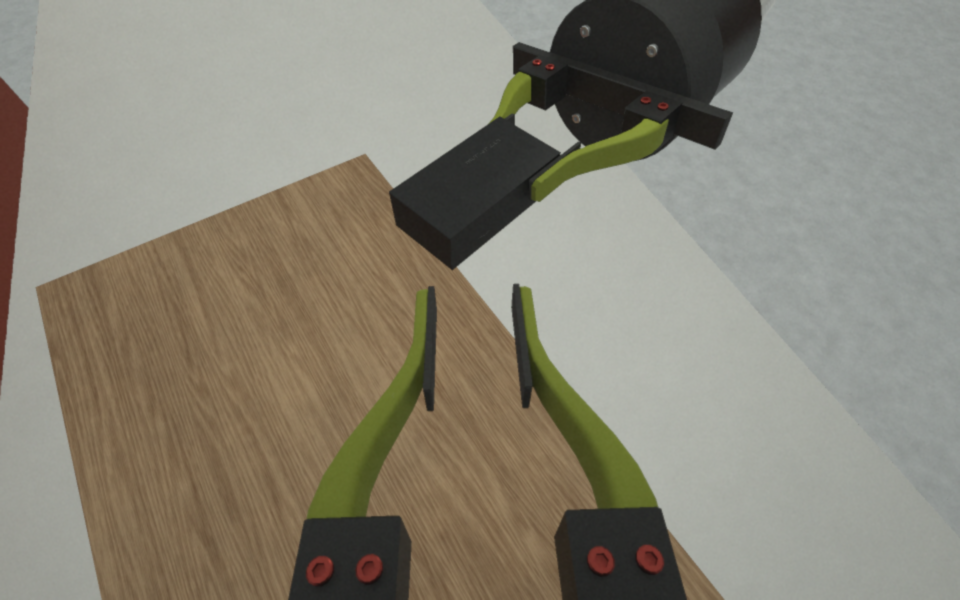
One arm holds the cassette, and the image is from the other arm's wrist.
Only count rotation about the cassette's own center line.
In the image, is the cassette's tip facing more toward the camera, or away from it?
Toward

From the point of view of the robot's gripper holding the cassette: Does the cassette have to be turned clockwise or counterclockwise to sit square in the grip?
Clockwise

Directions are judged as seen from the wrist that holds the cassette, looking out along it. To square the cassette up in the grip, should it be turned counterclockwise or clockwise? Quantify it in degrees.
7 degrees clockwise

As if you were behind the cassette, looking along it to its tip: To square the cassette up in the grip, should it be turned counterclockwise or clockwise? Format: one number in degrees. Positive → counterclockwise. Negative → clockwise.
-7
